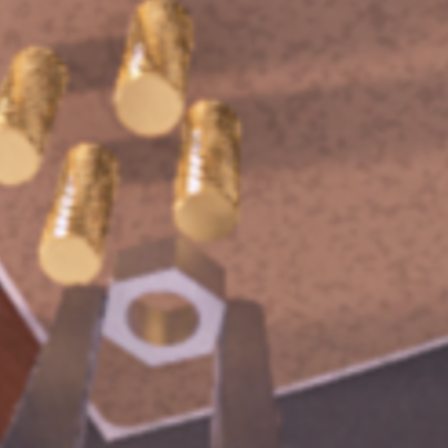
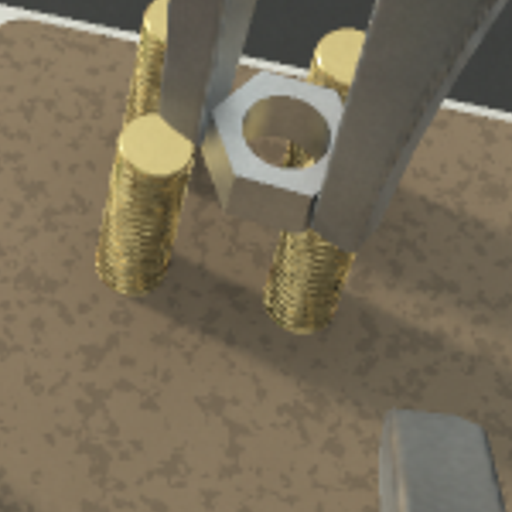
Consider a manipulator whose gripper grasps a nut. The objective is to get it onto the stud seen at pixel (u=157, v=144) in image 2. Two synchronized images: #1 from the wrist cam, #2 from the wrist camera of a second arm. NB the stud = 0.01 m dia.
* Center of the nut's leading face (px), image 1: (166, 282)
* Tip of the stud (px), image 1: (69, 261)
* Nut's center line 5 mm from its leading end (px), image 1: (164, 303)
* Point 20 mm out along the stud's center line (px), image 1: (49, 346)
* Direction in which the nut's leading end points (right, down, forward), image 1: [0.11, -0.41, 0.91]
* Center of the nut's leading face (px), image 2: (274, 172)
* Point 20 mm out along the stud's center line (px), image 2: (178, 47)
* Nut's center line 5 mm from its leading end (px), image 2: (281, 148)
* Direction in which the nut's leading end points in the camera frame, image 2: [-0.07, 0.69, 0.72]
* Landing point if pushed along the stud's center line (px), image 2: (266, 200)
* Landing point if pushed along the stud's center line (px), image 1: (169, 257)

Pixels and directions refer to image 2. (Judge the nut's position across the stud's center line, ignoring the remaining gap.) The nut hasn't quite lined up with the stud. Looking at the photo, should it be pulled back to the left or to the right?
It should be pulled back to the left.

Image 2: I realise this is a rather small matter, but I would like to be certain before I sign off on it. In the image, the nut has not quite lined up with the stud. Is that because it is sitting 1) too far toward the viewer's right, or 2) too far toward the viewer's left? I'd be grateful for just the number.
1

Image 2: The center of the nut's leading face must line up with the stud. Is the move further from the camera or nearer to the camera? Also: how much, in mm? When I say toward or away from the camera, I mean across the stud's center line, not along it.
Further, 4 mm

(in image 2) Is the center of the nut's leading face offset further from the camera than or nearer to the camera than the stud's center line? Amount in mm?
Nearer, 4 mm

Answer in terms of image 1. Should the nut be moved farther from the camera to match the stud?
Yes

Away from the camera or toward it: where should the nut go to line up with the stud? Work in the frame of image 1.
Away from it
